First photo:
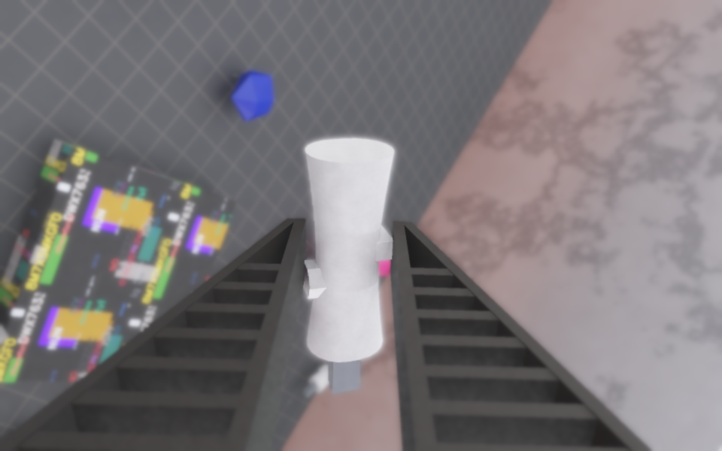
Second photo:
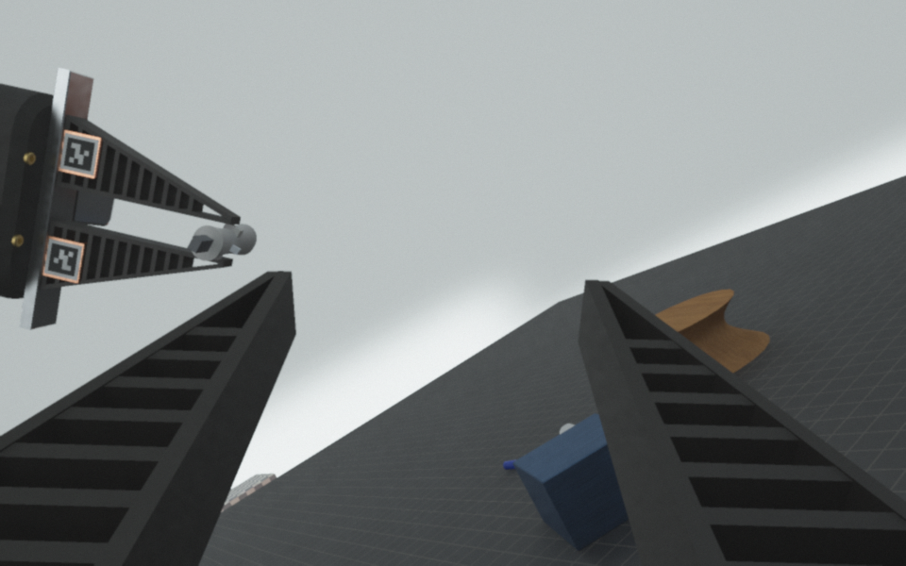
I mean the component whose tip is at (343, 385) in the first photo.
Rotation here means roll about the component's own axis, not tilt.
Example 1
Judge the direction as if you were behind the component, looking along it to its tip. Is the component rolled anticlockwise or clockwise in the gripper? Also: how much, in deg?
19° anticlockwise
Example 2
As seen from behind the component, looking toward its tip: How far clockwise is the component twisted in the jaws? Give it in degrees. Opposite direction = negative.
-19
